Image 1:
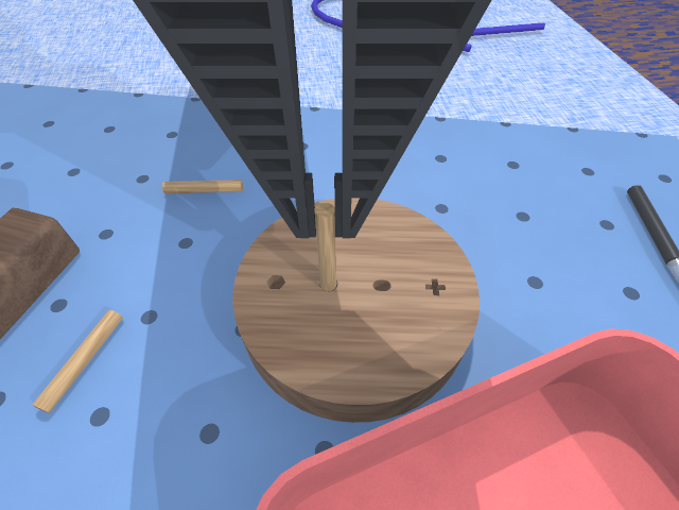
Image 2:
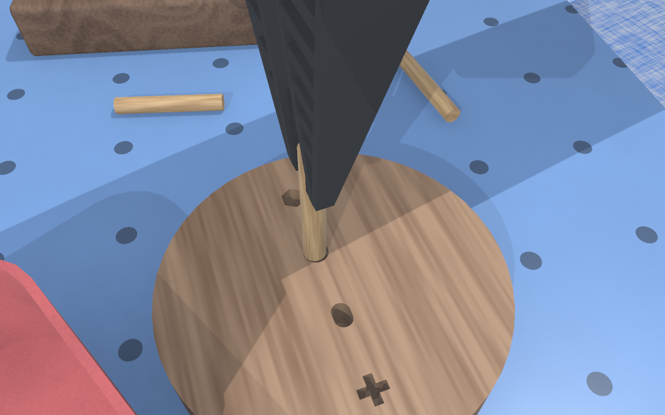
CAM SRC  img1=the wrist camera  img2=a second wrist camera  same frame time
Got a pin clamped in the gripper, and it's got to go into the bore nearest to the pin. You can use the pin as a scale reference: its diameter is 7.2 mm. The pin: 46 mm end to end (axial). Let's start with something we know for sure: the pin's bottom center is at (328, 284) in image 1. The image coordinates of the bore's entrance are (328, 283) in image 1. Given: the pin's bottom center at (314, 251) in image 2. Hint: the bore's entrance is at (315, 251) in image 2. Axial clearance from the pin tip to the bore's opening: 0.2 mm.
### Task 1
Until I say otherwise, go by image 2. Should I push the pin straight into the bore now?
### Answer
Yes. It's lined up and straight, so push it straight in.
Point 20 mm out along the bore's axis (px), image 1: (327, 255)
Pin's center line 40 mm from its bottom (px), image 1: (325, 221)
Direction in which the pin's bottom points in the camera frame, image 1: [0.00, 0.63, 0.78]
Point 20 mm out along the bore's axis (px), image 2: (314, 212)
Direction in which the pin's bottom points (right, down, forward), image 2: [-0.01, 0.63, 0.78]
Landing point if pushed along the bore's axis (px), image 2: (314, 251)
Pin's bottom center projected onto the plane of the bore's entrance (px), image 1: (328, 284)
